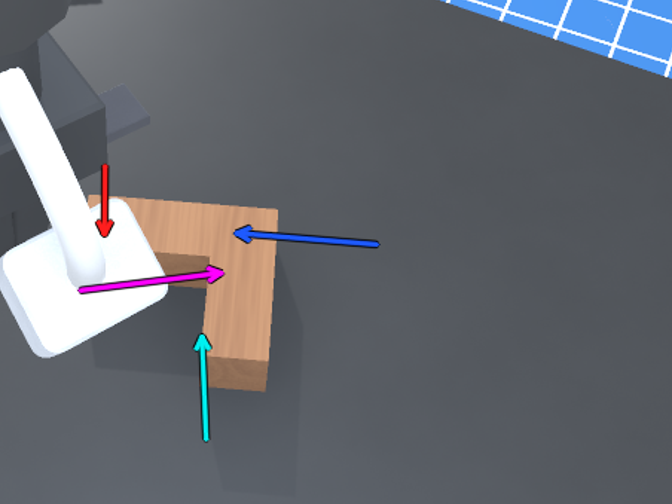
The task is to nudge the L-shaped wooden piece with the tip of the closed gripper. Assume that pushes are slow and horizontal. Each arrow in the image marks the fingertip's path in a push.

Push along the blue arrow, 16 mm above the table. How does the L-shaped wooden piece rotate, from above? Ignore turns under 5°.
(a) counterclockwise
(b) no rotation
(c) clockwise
a
